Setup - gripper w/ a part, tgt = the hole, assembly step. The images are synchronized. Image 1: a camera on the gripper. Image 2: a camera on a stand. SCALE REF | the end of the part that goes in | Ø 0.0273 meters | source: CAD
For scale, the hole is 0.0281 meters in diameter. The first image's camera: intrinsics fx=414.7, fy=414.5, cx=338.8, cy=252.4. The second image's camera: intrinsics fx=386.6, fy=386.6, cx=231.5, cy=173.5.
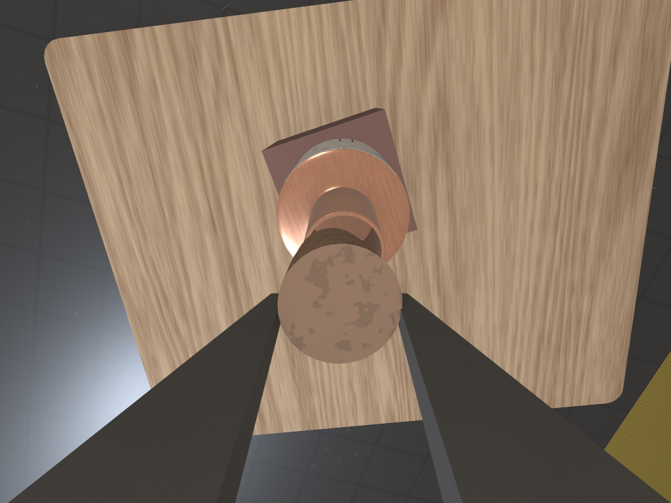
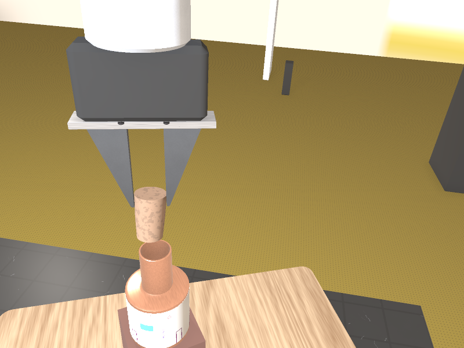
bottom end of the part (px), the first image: (332, 263)
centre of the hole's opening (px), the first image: (344, 251)
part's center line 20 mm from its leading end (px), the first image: (335, 278)
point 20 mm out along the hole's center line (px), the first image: (344, 272)
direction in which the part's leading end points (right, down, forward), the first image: [-0.06, -0.19, 0.98]
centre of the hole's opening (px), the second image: (155, 249)
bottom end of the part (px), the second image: (149, 235)
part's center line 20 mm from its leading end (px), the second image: (150, 217)
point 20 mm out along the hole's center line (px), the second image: (154, 233)
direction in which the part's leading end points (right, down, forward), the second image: [-0.09, 0.92, 0.37]
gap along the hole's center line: 16 mm
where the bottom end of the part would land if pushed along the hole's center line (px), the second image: (150, 248)
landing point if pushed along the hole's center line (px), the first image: (332, 247)
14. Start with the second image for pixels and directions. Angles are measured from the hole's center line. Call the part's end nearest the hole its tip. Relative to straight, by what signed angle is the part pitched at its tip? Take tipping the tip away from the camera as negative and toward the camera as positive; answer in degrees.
+8°
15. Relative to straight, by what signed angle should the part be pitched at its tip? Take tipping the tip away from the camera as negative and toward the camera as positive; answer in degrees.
-8°
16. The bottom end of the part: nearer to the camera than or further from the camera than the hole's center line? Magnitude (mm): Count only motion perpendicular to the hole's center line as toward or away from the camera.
further, 2 mm
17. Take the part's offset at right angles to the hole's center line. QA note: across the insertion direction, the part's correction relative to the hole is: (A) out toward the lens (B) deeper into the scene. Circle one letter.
A
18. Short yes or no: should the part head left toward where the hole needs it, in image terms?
No
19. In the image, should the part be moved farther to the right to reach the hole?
Yes
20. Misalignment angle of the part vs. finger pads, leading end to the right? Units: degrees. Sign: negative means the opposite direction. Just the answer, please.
-4
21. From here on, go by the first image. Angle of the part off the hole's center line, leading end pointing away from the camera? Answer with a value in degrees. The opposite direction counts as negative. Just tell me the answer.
9
